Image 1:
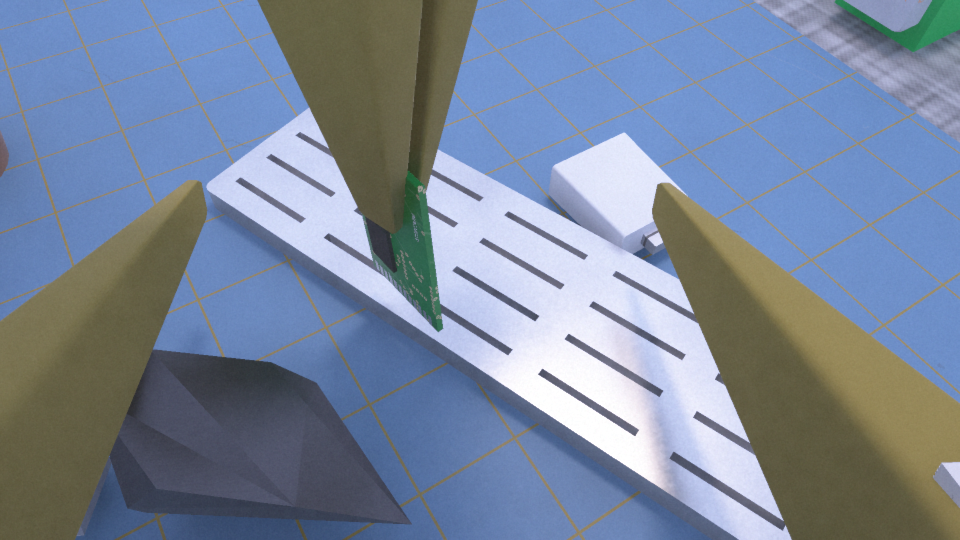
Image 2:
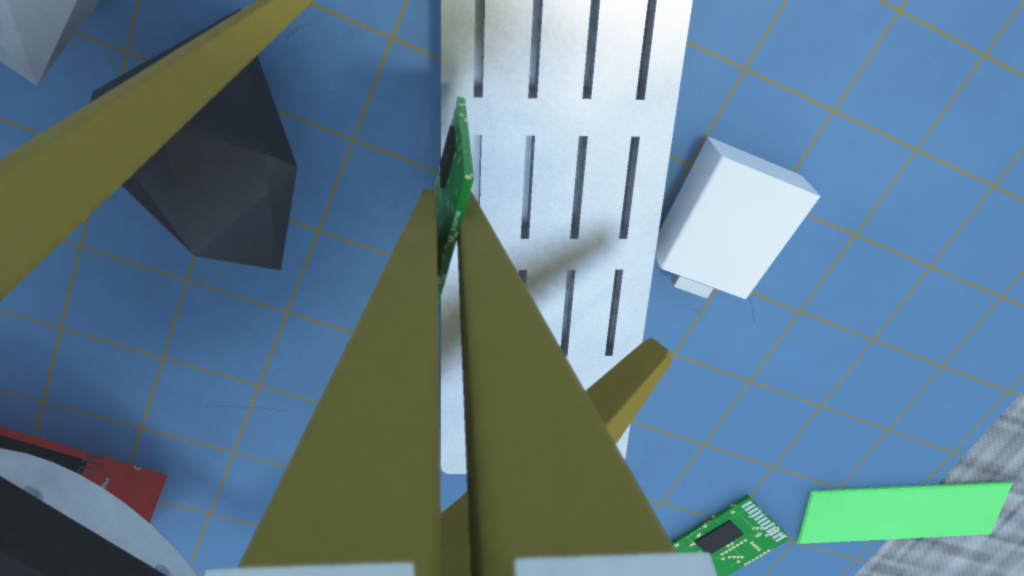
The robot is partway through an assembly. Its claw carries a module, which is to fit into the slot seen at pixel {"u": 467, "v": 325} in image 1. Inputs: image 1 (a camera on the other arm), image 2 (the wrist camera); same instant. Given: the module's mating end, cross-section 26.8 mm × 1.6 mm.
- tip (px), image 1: (407, 296)
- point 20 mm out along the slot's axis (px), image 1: (467, 280)
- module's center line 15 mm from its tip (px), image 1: (400, 258)
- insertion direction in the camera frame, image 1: [-0.03, 0.60, 0.80]
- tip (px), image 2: (446, 154)
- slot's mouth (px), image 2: (475, 188)
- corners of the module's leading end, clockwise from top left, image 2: (457, 95), (464, 97), (435, 209), (428, 208)
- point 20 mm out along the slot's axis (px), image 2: (480, 226)
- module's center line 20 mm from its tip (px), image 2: (447, 187)
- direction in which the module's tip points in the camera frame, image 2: [-0.08, -0.47, 0.88]
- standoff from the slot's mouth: 10.5 mm
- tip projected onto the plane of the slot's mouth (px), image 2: (445, 137)
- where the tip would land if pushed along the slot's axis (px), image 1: (410, 319)

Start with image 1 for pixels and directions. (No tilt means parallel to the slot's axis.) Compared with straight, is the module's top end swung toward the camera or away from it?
The top end is swung away from the camera.

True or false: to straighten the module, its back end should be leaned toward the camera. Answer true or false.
true

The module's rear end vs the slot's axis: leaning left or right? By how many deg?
2° left

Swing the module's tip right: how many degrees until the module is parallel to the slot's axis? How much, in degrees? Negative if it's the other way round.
-2

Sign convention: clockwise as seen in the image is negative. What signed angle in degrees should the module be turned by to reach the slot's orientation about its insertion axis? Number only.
14

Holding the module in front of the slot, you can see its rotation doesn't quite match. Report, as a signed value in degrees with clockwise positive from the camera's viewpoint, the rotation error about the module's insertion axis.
+14 degrees

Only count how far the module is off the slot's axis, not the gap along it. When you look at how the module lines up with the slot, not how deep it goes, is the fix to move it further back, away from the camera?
No

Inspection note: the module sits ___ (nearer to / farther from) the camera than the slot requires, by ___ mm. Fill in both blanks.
Farther from, 3.0 mm

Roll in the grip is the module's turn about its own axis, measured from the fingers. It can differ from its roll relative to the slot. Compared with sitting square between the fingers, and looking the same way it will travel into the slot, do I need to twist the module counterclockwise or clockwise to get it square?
counterclockwise

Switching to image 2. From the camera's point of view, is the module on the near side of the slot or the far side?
The near side.

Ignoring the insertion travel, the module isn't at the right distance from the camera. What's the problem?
It's too close to the camera.
